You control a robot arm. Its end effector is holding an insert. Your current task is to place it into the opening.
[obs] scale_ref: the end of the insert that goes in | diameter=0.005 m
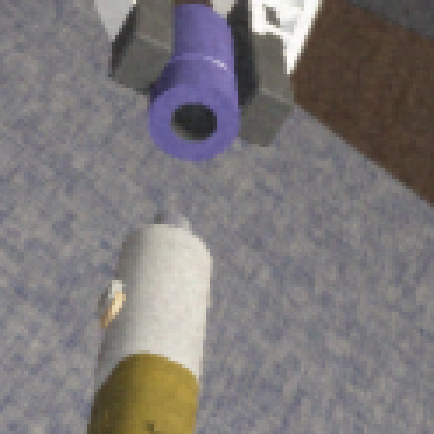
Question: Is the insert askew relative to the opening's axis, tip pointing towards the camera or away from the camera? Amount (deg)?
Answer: towards, 4.6°

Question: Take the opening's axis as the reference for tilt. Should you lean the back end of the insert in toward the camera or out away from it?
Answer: toward

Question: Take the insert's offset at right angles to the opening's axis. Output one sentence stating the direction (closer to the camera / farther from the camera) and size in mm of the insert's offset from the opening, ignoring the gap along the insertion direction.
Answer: The insert is 6.5 mm farther from the camera.

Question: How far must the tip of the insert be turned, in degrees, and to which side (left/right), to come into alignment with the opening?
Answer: 5.7 degrees, left

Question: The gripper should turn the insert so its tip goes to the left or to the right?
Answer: So the tip goes to the left.

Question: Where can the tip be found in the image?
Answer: (170, 225)

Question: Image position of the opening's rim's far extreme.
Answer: (193, 141)

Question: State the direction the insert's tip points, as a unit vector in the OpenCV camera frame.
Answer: [0.22, -0.52, 0.83]

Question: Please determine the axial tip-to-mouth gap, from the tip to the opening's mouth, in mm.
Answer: 13.2 mm

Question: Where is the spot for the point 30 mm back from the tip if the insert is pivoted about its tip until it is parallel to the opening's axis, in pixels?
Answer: (169, 413)

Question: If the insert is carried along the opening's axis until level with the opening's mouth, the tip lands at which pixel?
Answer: (170, 164)

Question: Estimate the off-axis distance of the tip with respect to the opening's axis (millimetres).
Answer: 7.2 mm
